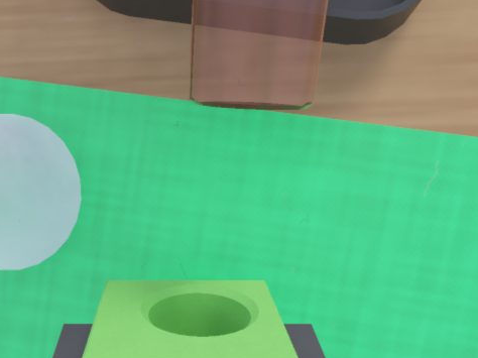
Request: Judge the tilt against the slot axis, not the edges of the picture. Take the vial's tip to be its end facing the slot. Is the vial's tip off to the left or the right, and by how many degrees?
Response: The left, 2°

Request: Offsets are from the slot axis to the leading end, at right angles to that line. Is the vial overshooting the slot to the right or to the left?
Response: right

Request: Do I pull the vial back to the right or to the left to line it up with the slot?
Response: left

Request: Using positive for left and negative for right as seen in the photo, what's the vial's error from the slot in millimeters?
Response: -10 mm
